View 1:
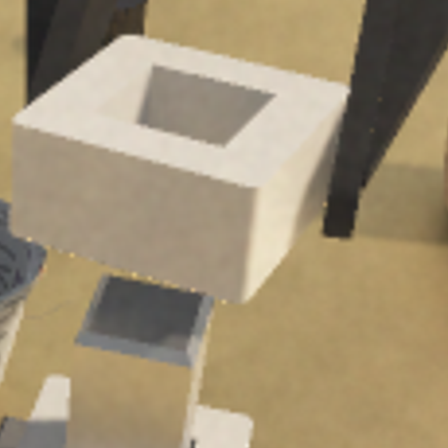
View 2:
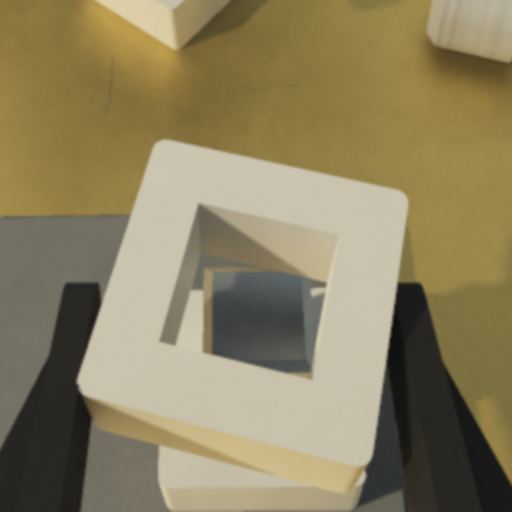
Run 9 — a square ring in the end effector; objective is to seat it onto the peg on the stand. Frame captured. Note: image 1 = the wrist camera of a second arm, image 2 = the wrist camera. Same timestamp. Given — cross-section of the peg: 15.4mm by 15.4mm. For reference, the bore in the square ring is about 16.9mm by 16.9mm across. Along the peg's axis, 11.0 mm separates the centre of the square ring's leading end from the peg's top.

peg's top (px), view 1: [146, 312]
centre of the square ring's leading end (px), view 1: [174, 215]
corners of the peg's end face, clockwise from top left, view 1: [109, 275], [204, 293], [186, 351], [87, 331]
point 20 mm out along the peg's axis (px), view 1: [163, 178]
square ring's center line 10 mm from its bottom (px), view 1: [182, 143]
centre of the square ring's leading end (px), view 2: [249, 330]
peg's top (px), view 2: [257, 314]
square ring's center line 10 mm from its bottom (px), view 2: [251, 302]
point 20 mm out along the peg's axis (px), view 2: [256, 249]
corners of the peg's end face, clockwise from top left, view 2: [212, 272], [301, 271], [306, 359], [211, 360]
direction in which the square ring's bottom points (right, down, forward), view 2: [0.00, 0.58, 0.81]
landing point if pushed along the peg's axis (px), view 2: [250, 361]
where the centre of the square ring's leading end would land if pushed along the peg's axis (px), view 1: [165, 285]
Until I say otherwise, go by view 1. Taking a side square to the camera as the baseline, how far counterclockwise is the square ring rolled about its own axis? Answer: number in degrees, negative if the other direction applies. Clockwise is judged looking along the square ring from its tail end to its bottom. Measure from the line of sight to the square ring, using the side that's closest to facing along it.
-21
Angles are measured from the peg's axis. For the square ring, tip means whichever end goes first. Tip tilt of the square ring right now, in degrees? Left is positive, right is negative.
-2°
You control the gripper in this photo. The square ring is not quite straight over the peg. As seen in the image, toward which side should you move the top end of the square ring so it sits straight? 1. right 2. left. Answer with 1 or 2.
1
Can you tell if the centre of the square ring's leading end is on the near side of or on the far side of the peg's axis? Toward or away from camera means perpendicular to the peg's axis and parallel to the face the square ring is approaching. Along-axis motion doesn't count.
far side
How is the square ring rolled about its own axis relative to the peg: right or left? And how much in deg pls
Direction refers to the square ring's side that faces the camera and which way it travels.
14° left
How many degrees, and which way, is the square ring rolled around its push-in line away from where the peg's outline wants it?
14° clockwise.
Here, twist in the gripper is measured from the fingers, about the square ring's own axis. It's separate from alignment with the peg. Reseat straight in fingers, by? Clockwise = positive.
-14°
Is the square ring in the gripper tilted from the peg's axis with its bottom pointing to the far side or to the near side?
near side
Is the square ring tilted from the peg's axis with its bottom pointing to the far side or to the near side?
near side
